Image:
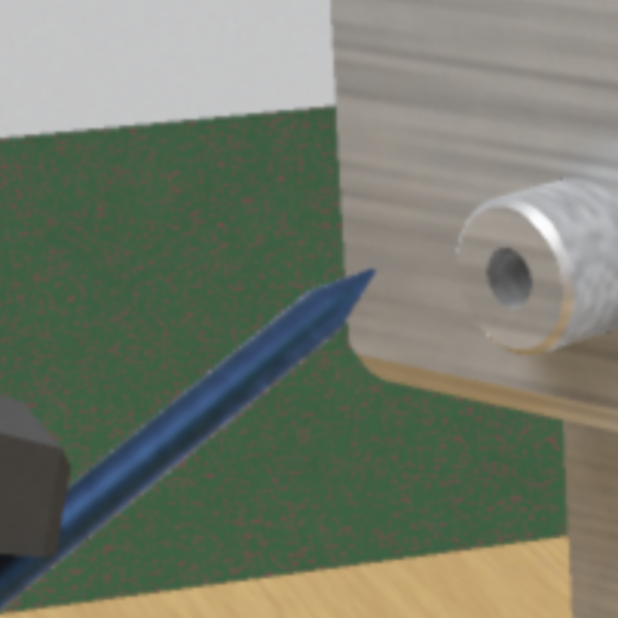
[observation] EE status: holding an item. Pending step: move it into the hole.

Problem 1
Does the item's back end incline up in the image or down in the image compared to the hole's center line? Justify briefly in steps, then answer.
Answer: Tip at x=372, y=270
20 mm back along its center line: x=92, y=500
If it were straight, that would be at x=57, y=359
The difference has a component of 146.7 px down in the image
At about 21.64 px/mm, that's 146.7 / 21.64 = 6.8 mm
Its back end leans asin(6.8 / 20) = 20° that way, so its tip points up in the image
=> Down

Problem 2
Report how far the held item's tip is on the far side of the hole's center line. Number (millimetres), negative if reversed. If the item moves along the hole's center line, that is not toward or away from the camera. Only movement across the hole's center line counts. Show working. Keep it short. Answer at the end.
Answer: Tip at x=372, y=270, hole at x=509, y=277
Gap along the axis ≈ 11.2 mm
Pushed straight in, it lands at x=530, y=226
Its miss has a component of 34.6 px towards the camera
Scale that way ≈ 13.38 px/mm
Offset = 34.6 / 13.38 = 2.6 mm
=> -2.6

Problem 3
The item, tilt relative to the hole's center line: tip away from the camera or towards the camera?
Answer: Towards
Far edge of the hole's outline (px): x=488, y=283
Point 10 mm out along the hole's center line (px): x=369, y=318
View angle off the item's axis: 57 degrees
